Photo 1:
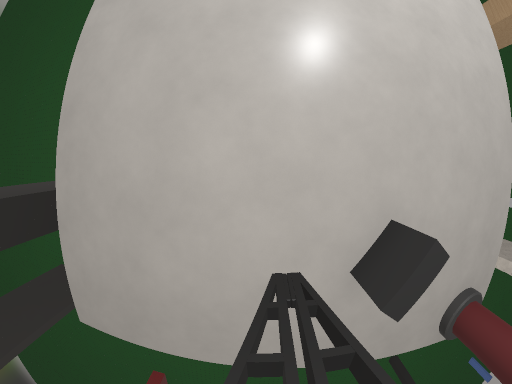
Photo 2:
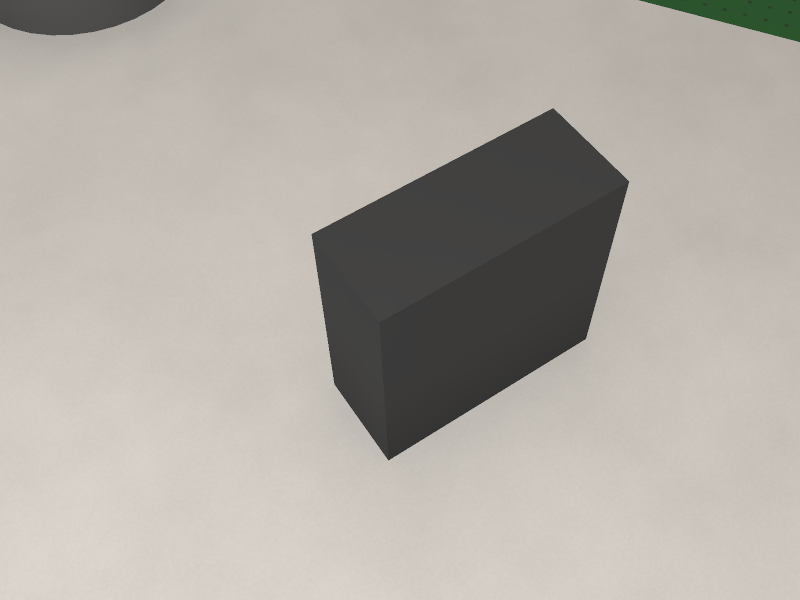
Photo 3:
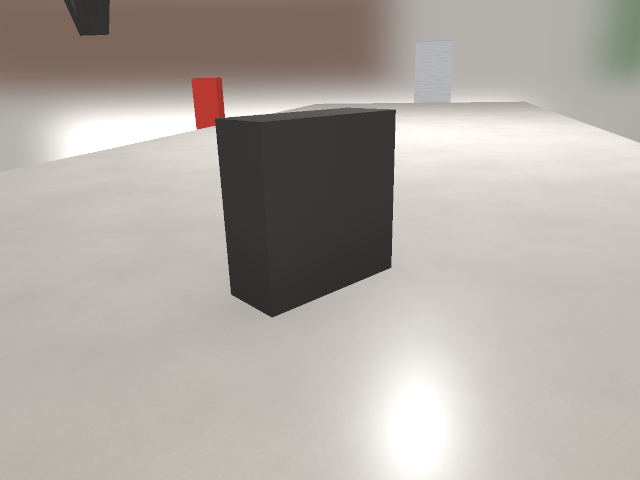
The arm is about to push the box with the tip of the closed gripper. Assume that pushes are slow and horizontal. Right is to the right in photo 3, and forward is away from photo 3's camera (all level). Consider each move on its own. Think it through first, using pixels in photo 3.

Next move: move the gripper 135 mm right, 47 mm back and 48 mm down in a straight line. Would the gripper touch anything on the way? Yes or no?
Path of the gripper's tip: (94, 35) to (386, 143)
Height above the table: 106 mm to 58 mm
After 111 mm, a finger hits the box at (310, 111).
Answer: Yes

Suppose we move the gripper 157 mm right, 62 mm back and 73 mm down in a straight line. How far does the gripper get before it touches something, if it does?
Path of the gripper's tip: (94, 35) to (443, 207)
Height above the table: 106 mm to 34 mm
After 109 mm, a finger hits the box at (302, 111).
Answer: About 109 mm

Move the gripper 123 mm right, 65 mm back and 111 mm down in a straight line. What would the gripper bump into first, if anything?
Path of the gripper's tip: (94, 35) to (359, 297)
Height above the table: 106 mm to -5 mm
After 112 mm, a finger hits the box at (277, 113).
Answer: The box

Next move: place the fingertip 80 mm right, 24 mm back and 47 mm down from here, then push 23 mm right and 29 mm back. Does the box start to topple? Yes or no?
Center of mass: (313, 201)
Path: (261, 135) to (309, 142)
The push is 60 mm up, and the edge of the base is 14 mm past the center of mass.
Tipping takes table friction over about 0.2, and most tables have more.
Answer: Yes

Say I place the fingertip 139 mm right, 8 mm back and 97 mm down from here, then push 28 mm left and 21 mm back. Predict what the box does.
Center of mass: (313, 201)
Path: (382, 226) to (330, 240)
Looking along the push, its line passes 17 mm right of the center of mass.
Pushing on the right turns it counterclockwise.
Answer: It slides, and turns counterclockwise by about 20° (seen from above).
